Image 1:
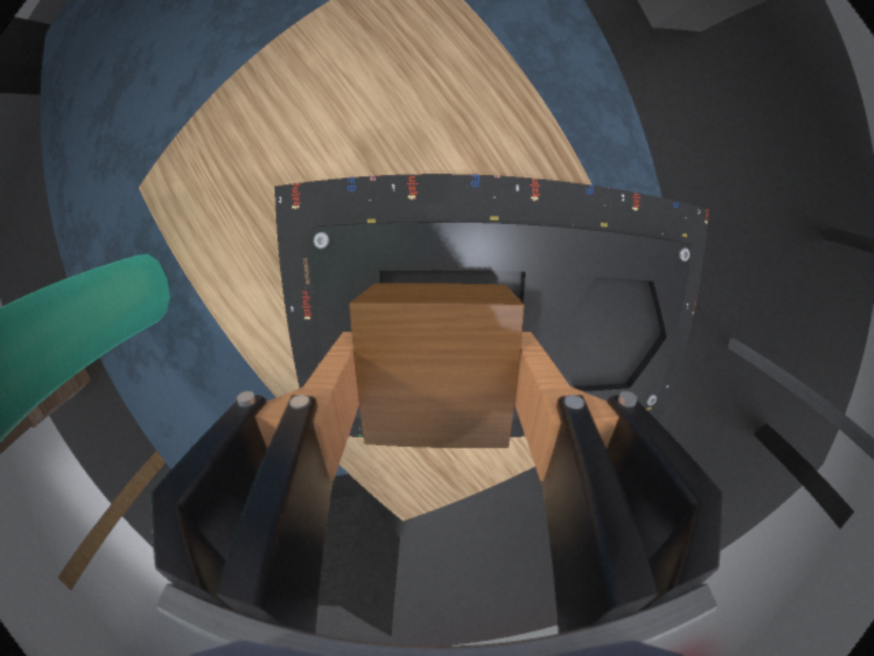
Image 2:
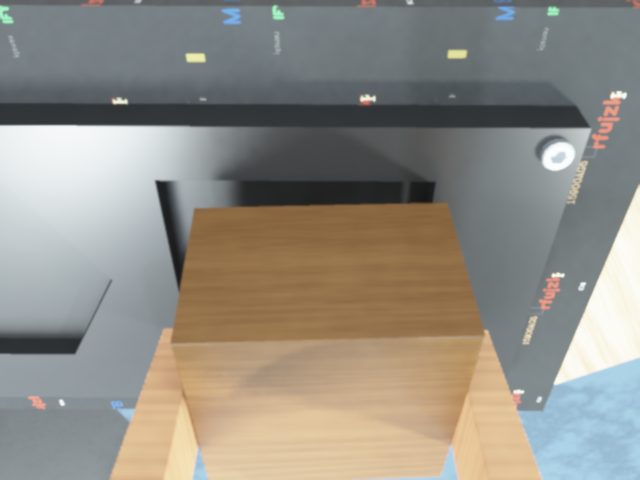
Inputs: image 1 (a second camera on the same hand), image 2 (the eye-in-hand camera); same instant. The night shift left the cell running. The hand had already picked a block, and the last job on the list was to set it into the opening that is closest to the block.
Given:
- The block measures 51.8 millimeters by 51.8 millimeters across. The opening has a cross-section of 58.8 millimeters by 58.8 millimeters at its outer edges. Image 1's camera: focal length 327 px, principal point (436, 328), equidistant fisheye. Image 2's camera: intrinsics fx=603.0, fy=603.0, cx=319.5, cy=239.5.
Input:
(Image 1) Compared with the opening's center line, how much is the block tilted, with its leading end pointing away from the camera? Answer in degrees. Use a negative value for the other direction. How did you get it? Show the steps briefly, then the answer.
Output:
Leading end at (439, 345)
30 mm back along its center line: (436, 378)
If it were straight, that would be at (439, 382)
The difference has a component of 4.5 px nearer to the camera
At about 2.64 px/mm, that's 4.5 / 2.64 = 1.7 mm
Its back end leans asin(1.7 / 30) = 3° that way, so its leading end points further from the camera
Final answer: +3
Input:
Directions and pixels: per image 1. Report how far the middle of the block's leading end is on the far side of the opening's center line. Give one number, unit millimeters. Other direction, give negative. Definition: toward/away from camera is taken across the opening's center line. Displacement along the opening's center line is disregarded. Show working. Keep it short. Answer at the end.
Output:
Image 1: leading end at (439, 345), opening at (452, 339)
Image 2: leading end at (320, 288), opening at (298, 281)
Let g be the gap along the axis, d the offset away from image 1's camera, and s the offset to the right in image 1
s ≈ -5.6 mm
In image 1 it looks 2.1 mm out along the axis: 0.39 g + 0.92 d + 0.05 s = 2.1
In image 2 it looks 1.5 mm out along the axis: 0.7 g - 0.7 d + 0.09 s = 1.5
Solving: g = 3.8 mm, d = 1.0 mm
Final answer: +1.0
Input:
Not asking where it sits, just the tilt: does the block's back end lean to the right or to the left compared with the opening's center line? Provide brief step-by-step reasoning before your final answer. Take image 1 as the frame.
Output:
Leading end at (439, 345)
30 mm back along its center line: (436, 378)
If it were straight, that would be at (439, 382)
The difference has a component of 3.2 px to the left
At about 3.05 px/mm, that's 3.2 / 3.05 = 1.0 mm
Its back end leans asin(1.0 / 30) = 2° that way, so its leading end points to the right
Final answer: left
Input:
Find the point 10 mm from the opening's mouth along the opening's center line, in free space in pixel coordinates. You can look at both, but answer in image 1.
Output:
(453, 349)
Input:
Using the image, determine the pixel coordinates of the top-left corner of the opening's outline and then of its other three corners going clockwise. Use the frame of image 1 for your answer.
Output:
(379, 270), (525, 271), (513, 396), (387, 397)
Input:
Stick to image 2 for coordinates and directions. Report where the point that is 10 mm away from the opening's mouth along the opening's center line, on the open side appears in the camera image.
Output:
(296, 312)
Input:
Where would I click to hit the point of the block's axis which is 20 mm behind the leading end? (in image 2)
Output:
(324, 359)
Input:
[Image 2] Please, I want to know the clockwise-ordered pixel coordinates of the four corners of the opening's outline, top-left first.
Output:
(154, 180), (436, 181), (408, 358), (192, 357)
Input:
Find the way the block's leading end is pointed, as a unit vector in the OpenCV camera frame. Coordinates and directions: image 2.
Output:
[-0.03, -0.69, 0.72]
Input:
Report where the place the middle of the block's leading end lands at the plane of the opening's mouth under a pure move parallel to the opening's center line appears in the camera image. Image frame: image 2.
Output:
(321, 277)
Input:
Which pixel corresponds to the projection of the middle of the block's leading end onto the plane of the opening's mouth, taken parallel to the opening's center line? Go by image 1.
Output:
(439, 342)
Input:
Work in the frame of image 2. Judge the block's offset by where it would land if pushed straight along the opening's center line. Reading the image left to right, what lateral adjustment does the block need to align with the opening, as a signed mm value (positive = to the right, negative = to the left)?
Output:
-5.4 mm
